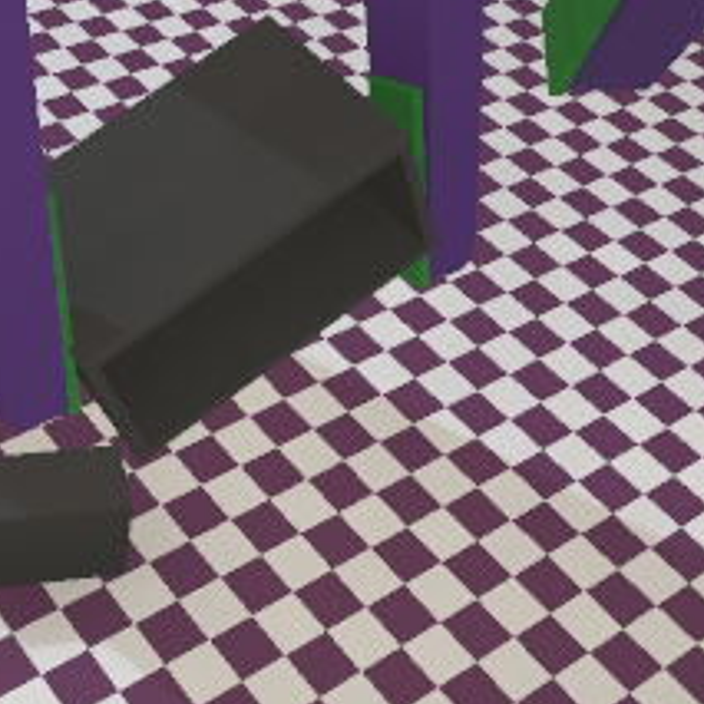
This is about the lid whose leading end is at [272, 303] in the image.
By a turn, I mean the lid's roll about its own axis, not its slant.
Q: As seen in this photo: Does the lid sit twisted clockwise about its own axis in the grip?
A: no
